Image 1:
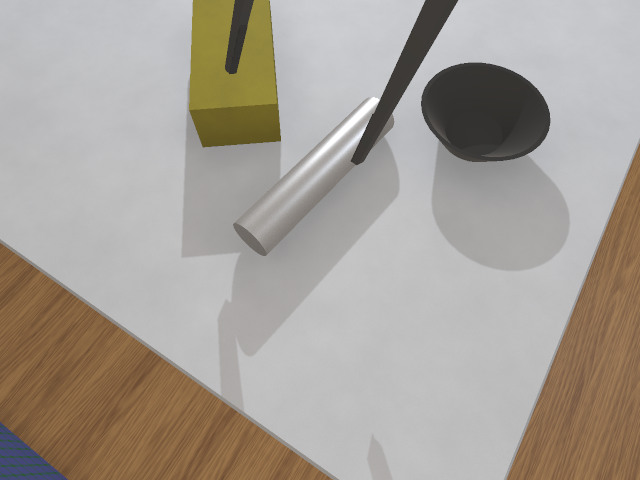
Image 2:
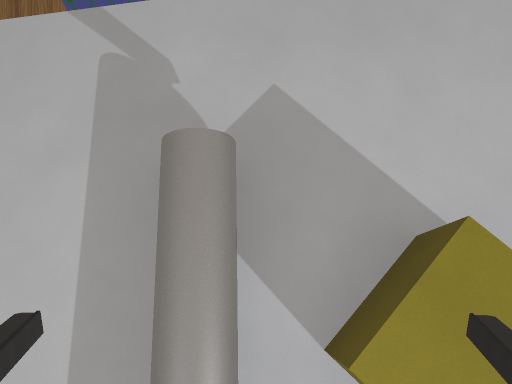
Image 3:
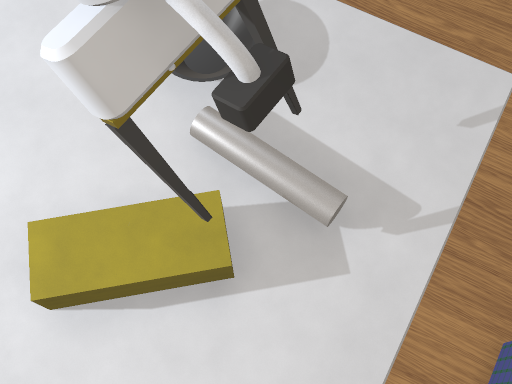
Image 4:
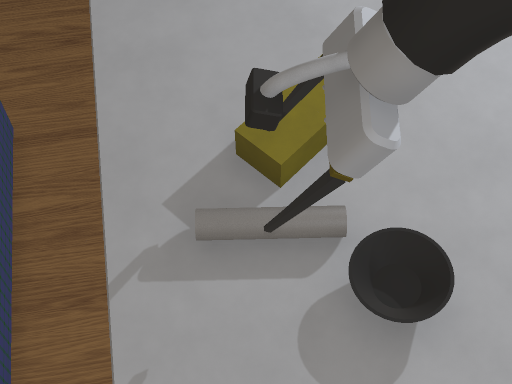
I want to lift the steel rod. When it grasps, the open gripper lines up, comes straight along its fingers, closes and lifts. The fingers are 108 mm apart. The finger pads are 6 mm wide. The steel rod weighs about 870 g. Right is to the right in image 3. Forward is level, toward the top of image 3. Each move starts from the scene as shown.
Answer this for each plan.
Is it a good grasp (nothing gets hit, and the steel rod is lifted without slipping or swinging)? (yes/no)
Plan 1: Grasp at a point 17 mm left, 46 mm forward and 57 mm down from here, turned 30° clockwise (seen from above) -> no
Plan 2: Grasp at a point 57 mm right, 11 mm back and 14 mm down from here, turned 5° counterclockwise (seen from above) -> no
